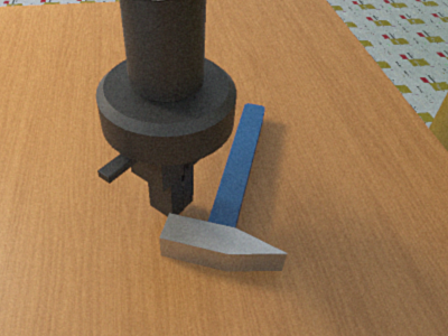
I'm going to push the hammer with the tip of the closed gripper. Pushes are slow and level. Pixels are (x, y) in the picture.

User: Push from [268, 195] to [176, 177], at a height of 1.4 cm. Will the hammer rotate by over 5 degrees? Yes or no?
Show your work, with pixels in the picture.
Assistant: In the picture, it goes mostly left.
The center of mass is at [215, 235].
The push's line passes above the center of mass.
Pushing left, above the center of mass, turns it counterclockwise.
Answer: Yes
